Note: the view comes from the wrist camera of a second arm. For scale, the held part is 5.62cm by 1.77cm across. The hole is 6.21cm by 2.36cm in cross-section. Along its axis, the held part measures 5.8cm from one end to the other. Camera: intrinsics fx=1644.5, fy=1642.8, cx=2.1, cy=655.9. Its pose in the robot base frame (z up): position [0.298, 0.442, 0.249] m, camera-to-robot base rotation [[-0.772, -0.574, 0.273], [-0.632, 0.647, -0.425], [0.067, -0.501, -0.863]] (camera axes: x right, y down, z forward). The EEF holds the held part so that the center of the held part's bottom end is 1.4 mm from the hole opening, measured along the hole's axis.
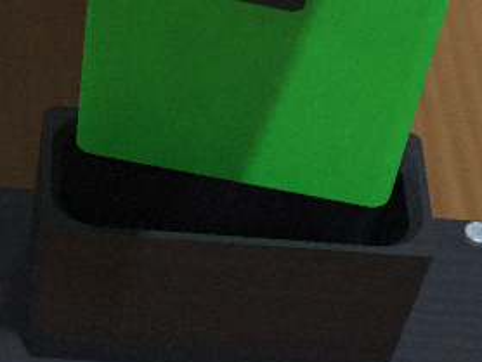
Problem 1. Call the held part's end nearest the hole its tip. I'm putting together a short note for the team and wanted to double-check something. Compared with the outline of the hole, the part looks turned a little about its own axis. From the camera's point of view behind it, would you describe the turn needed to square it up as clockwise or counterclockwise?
Counterclockwise
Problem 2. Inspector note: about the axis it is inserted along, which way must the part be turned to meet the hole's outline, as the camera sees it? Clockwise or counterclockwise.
counterclockwise
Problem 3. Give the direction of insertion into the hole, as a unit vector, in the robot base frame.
[0.00, 0.00, -1.00]
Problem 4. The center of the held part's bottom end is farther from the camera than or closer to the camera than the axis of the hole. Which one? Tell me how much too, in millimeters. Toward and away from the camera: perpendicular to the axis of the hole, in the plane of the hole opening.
6.6 mm farther
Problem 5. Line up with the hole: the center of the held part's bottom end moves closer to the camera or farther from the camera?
closer
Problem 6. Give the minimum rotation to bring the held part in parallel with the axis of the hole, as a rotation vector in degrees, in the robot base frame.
[1, -2, 0]
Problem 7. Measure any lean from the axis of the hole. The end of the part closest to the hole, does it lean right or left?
It leans right.
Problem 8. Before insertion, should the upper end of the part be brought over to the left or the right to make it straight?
right
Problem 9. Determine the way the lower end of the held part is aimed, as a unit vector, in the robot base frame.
[-0.04, -0.01, -1.00]
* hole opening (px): (236, 179)
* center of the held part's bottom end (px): (236, 146)
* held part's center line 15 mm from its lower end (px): (249, 77)
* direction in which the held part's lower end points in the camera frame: [-0.03, 0.52, 0.86]
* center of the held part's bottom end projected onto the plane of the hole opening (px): (235, 152)
